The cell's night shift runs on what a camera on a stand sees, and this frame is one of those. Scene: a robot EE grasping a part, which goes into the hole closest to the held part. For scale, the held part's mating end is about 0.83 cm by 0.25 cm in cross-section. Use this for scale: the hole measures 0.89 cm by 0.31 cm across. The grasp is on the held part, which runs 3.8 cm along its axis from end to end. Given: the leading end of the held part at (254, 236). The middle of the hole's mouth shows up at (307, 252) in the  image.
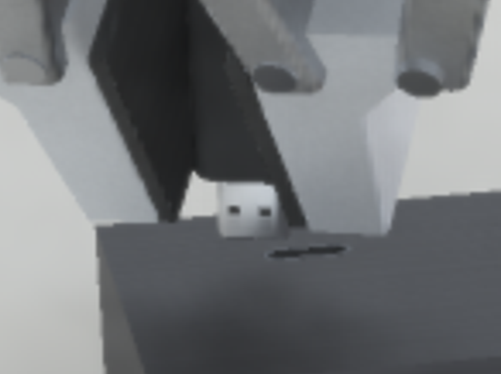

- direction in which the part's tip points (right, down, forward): [0.04, 0.97, 0.23]
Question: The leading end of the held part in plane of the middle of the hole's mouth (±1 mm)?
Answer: no
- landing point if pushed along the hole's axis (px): (255, 263)
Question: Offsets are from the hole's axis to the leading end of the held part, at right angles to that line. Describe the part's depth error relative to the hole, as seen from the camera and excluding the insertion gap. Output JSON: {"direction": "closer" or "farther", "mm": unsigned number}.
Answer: {"direction": "closer", "mm": 3.3}
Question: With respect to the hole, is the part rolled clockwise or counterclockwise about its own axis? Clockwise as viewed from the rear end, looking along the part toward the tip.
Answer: clockwise
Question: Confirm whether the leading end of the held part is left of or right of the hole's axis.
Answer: left
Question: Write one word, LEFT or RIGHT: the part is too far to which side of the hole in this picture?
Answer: LEFT
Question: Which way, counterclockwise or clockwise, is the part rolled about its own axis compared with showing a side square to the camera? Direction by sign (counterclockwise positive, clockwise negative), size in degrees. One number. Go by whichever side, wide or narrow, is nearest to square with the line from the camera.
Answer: -20
